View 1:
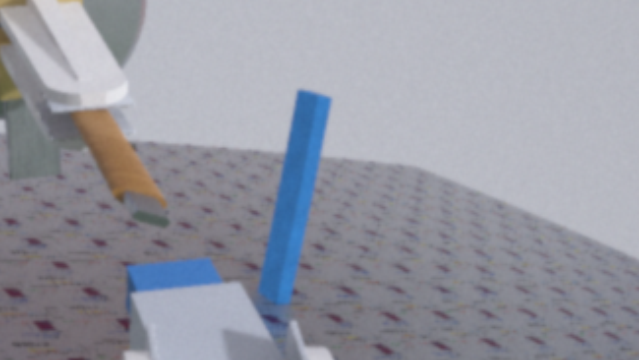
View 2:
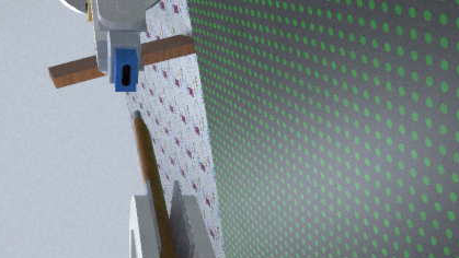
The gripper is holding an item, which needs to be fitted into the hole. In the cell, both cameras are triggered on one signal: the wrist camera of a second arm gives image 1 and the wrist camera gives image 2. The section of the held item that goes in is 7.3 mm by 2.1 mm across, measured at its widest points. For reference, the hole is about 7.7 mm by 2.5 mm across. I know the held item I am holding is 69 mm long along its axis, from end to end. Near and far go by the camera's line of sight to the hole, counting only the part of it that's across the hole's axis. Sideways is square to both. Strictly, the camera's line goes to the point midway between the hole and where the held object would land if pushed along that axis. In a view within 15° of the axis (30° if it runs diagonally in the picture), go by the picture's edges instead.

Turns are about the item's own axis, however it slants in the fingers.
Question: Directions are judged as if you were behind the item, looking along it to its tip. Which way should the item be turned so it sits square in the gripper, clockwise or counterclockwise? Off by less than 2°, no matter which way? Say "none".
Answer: Clockwise
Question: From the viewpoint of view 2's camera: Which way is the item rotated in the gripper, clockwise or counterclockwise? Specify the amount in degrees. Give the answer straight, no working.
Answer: Counterclockwise, 22°
